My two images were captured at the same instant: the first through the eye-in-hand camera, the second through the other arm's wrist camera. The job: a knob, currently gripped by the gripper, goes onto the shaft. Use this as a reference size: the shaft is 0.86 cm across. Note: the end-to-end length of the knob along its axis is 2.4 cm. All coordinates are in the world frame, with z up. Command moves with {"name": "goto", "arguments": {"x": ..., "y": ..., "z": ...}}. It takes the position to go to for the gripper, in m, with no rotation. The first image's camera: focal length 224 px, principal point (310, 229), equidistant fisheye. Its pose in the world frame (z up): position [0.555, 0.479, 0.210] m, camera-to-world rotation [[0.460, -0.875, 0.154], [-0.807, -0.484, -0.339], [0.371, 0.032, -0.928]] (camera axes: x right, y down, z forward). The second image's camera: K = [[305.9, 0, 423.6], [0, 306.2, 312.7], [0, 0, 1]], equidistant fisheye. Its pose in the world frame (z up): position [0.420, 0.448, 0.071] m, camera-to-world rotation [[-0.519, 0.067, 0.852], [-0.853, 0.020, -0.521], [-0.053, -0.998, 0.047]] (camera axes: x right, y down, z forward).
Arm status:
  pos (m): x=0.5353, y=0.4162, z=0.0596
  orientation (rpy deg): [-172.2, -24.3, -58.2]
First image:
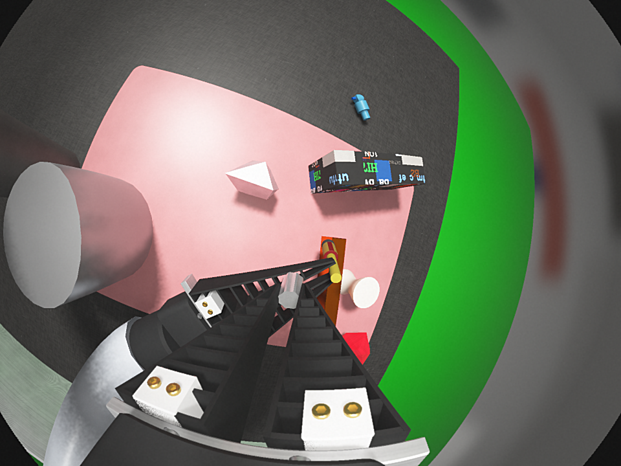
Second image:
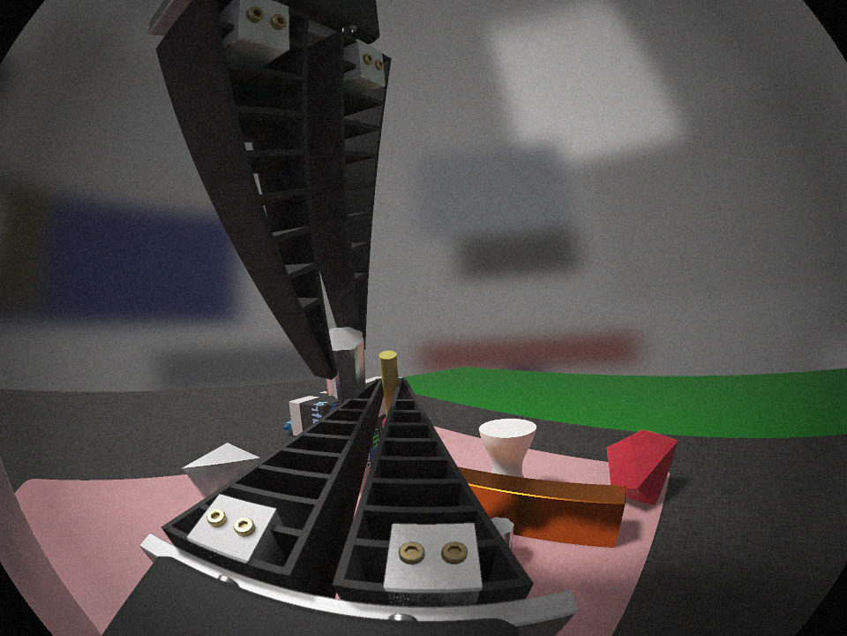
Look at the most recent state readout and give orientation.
[-172.2, -24.3, -58.2]
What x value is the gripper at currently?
0.5353 m
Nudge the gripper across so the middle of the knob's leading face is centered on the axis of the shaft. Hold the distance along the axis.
{"name": "goto", "arguments": {"x": 0.5513, "y": 0.3895, "z": 0.0719}}
